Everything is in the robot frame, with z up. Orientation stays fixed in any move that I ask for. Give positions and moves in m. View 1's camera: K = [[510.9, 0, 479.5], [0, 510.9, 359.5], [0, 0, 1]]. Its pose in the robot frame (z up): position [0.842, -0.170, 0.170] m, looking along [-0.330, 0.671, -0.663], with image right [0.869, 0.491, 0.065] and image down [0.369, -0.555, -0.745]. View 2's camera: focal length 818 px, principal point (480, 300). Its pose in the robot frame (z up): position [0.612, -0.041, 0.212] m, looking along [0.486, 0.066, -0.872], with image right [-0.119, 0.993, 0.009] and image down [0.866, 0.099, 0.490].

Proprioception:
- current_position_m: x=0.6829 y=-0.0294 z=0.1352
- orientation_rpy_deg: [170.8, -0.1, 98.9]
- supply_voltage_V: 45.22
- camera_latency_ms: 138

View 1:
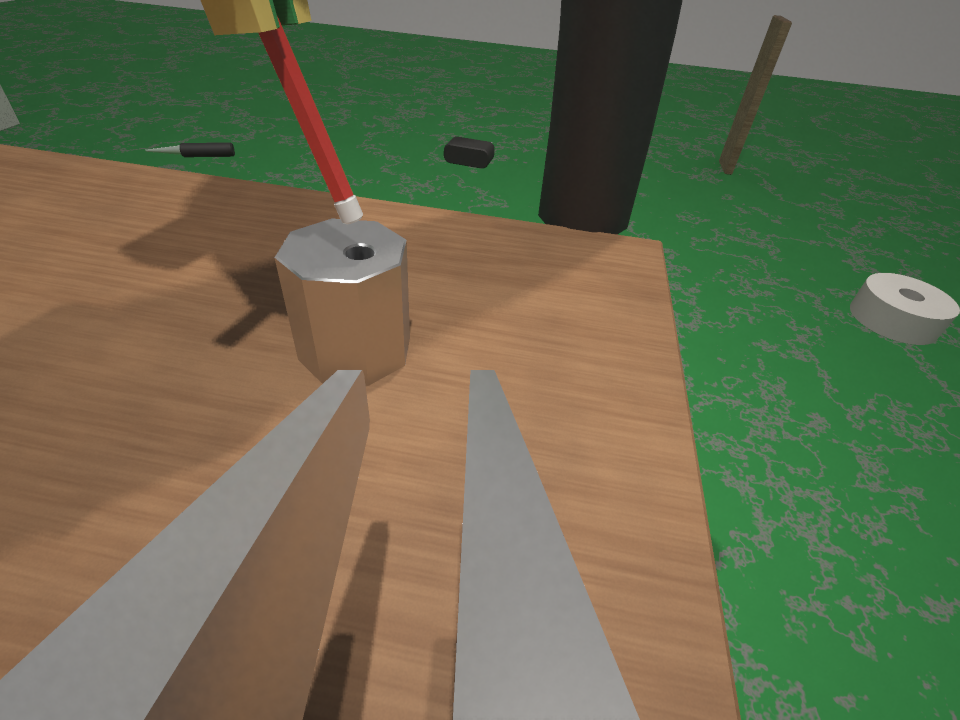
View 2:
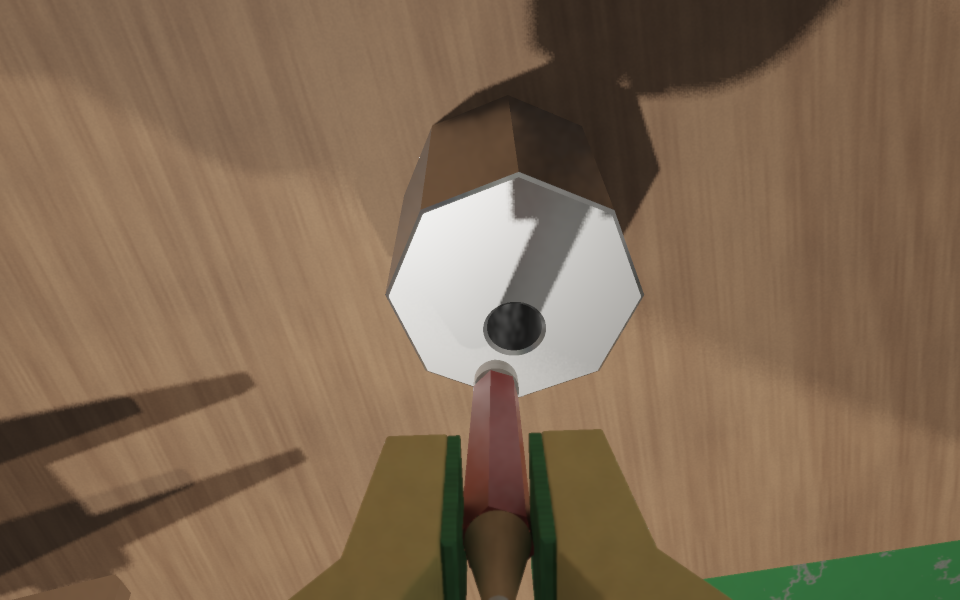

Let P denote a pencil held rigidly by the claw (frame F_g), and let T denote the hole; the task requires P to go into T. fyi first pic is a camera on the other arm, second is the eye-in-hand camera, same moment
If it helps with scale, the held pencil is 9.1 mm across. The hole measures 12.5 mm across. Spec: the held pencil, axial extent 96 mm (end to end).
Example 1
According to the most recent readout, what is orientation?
[170.8, -0.1, 98.9]
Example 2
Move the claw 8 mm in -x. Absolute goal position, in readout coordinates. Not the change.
x=0.6749 y=-0.0294 z=0.1352
